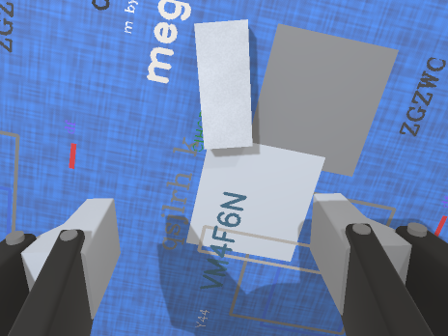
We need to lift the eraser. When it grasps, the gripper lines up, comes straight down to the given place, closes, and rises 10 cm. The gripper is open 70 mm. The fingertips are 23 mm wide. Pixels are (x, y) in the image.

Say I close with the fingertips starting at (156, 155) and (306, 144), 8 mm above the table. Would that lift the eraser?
Yes
